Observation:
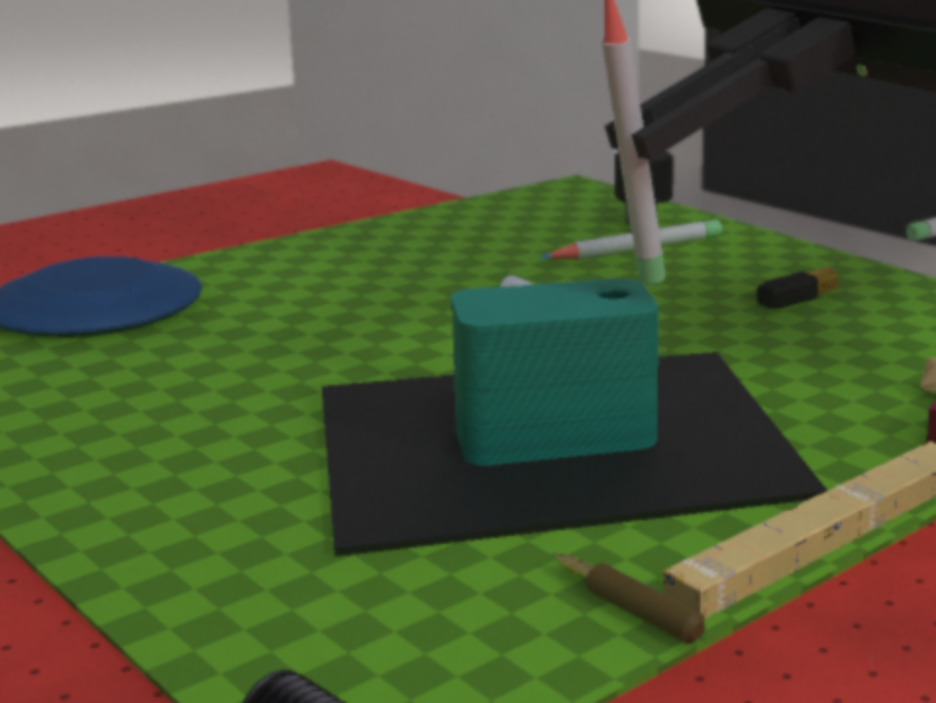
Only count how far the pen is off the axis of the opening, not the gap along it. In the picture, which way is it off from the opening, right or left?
right

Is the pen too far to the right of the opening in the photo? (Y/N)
Y

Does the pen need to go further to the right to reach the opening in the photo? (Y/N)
N

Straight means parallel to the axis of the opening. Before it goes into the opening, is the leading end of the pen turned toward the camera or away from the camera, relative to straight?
away

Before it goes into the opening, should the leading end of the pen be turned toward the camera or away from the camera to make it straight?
toward

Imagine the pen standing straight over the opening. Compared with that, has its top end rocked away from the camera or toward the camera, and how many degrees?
Toward the camera, 7 degrees.

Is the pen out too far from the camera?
No

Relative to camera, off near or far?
Near

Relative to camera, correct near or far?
Far

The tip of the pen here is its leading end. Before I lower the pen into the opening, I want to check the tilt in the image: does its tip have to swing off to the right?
No

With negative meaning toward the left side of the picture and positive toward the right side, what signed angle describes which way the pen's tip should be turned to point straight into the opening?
-9°
